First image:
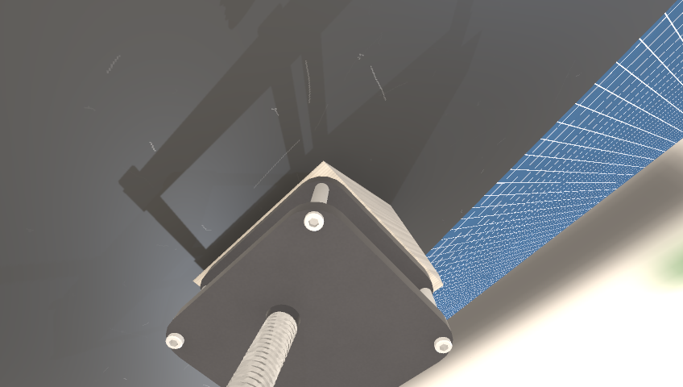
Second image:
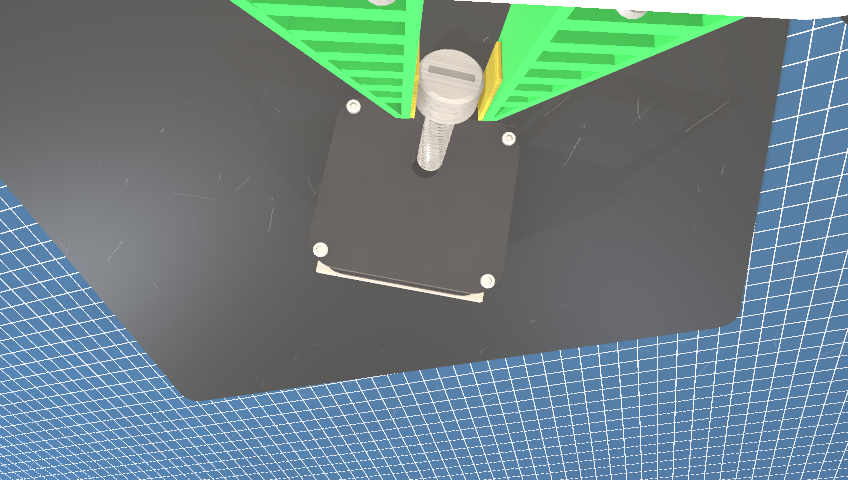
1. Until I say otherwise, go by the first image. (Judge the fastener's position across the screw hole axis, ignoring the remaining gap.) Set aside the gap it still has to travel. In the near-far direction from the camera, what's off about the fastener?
It's too near the camera.
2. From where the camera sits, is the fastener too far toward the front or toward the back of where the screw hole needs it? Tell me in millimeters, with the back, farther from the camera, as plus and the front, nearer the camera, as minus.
-1.3 mm
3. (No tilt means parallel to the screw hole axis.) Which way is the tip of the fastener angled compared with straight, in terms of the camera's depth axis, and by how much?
Away from the camera, 5.4°
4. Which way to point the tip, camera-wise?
Toward the camera.
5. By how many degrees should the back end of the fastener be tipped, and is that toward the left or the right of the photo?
7.9°, toward the right.
